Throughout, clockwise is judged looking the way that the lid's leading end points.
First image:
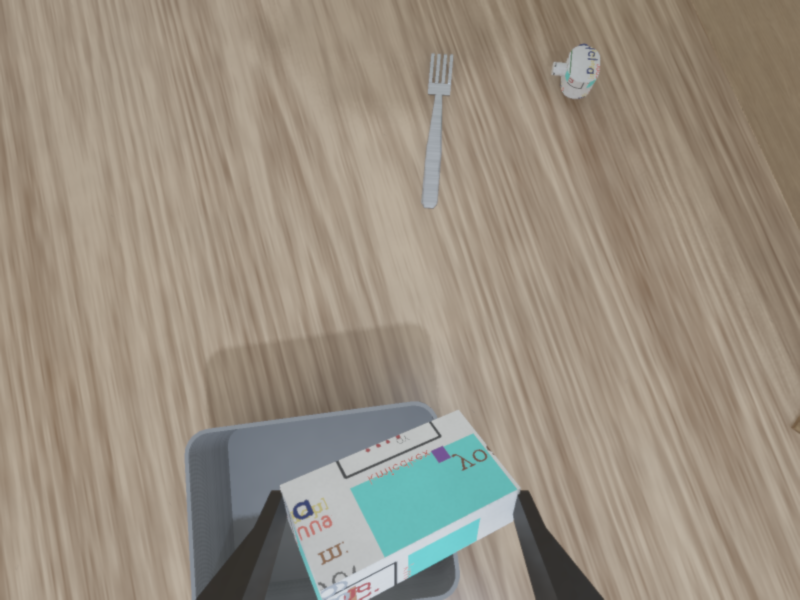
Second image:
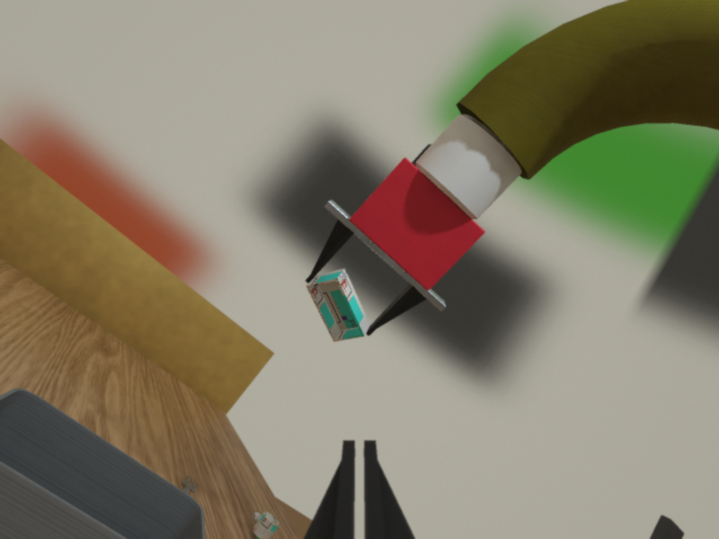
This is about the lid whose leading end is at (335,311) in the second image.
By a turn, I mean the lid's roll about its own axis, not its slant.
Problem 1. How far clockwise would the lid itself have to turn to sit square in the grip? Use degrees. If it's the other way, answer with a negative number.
28
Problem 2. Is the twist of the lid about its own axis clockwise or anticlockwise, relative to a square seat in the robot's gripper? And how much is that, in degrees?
anticlockwise, 28 degrees
